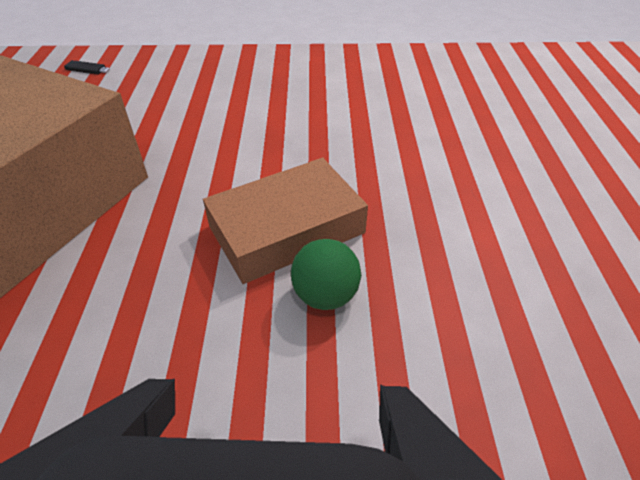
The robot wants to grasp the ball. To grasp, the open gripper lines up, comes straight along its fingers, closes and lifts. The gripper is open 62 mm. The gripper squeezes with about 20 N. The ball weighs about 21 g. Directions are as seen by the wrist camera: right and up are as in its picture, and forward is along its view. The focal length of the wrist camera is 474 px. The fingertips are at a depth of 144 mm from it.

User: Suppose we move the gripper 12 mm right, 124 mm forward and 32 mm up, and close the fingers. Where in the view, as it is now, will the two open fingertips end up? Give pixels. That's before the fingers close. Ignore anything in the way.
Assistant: (262, 266) and (372, 269)

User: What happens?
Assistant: It's held firmly, and lifts cleanly.
